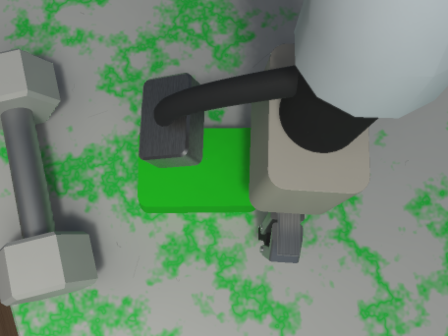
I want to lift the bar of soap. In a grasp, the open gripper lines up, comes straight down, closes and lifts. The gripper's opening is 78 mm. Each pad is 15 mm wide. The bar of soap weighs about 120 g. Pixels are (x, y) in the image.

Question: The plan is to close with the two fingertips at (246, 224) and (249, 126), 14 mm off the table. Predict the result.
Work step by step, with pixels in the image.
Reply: Way in: clear.
The fingers overlap it by 13 mm from their tips.
Width at the pads: 60 mm
Once gripped, the pads press on it head-on.
Weight: about 120 g
Center of mass: (199, 171), 39 mm horizontally from the middle of where it's gripped
The pads can hold that.
Answer: It's held firmly, and lifts cleanly.
